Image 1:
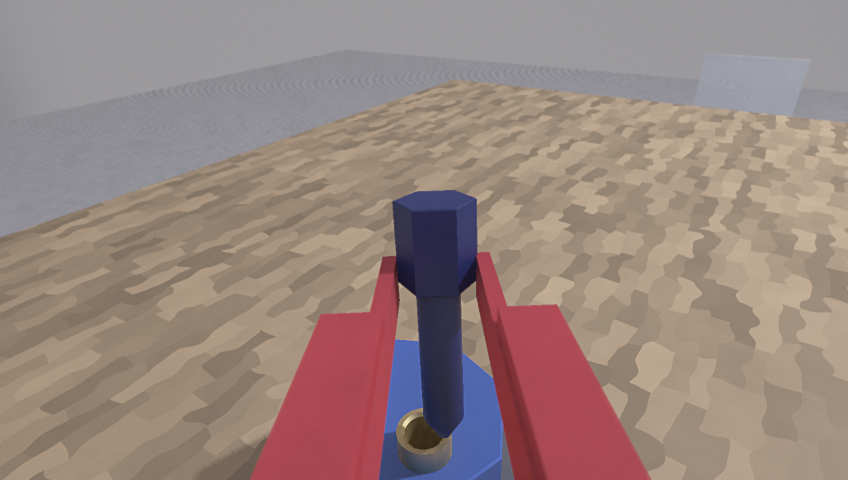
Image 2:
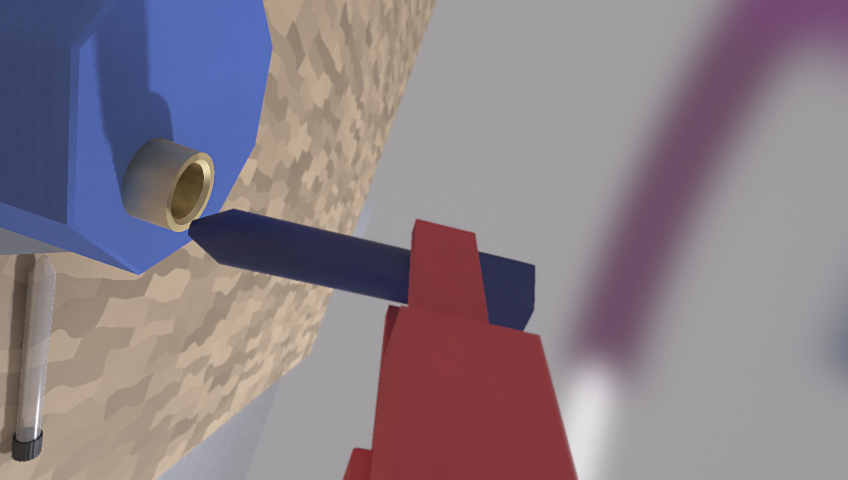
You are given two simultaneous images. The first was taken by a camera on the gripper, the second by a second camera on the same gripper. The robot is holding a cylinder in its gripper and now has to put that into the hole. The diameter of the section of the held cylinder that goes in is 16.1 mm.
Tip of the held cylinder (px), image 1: [444, 434]
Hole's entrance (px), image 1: [424, 430]
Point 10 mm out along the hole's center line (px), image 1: [423, 413]
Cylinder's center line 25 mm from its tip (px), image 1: [442, 381]
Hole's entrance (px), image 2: [191, 192]
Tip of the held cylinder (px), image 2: [191, 228]
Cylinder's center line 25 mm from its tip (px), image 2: [281, 248]
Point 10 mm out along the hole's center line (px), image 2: [226, 204]
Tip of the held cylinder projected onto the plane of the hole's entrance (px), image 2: [181, 224]
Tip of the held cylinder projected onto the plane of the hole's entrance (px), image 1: [444, 438]
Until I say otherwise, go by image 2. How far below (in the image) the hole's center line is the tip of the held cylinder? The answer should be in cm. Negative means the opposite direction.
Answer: +0.93
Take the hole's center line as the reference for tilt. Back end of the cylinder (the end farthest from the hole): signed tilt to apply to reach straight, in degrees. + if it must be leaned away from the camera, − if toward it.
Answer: -7.4°
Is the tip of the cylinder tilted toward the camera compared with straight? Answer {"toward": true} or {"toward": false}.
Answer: {"toward": true}
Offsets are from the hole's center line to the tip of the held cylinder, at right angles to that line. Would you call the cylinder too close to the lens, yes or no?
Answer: No
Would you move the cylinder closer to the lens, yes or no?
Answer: Yes
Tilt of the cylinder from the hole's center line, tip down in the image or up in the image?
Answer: Down
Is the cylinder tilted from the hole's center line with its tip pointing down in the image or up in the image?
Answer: Down
